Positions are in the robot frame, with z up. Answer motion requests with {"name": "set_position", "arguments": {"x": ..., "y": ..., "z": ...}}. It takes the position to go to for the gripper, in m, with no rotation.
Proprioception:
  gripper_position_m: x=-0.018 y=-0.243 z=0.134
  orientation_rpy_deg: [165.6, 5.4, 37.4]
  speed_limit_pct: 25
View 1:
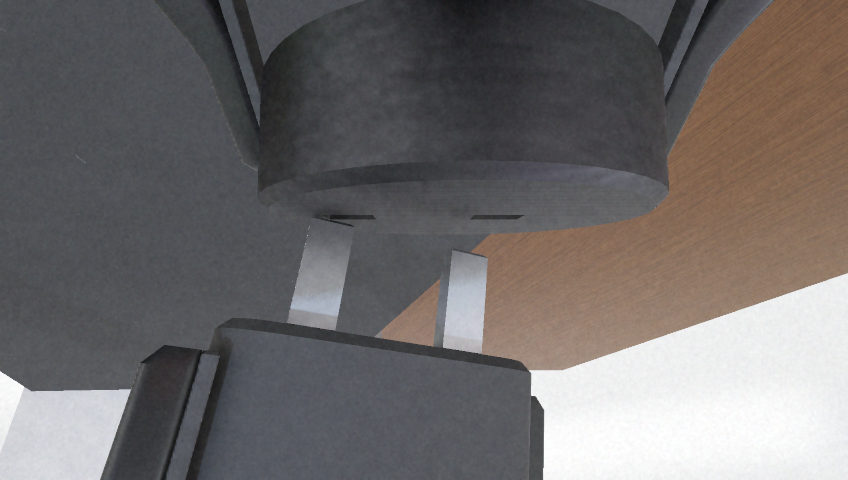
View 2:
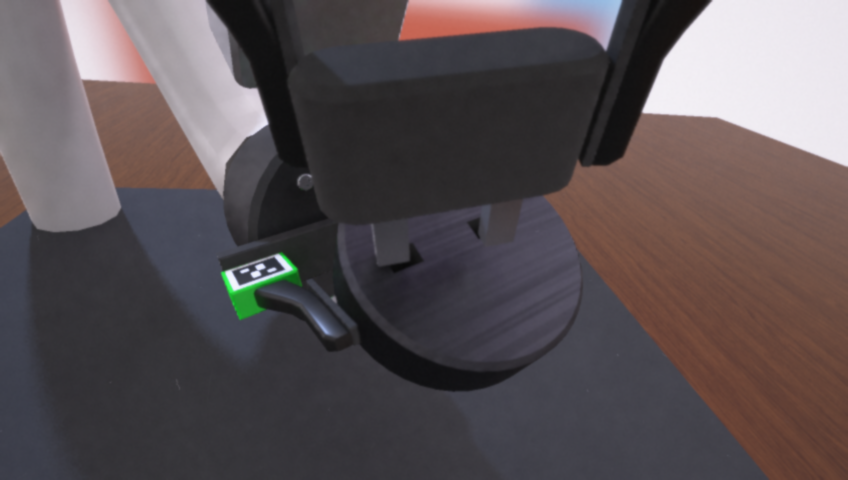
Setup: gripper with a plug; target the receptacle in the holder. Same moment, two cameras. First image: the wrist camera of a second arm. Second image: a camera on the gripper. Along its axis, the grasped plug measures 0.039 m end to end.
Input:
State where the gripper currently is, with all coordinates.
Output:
x=-0.018 y=-0.243 z=0.134
